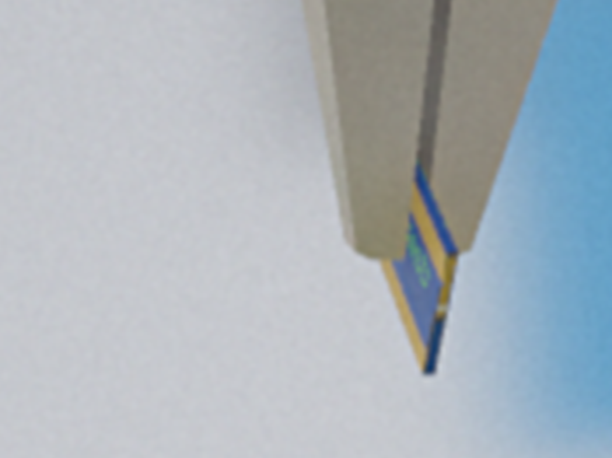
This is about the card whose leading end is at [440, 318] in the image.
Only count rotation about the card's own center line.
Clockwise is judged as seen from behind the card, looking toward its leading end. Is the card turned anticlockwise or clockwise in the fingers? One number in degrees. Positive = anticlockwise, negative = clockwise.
-4
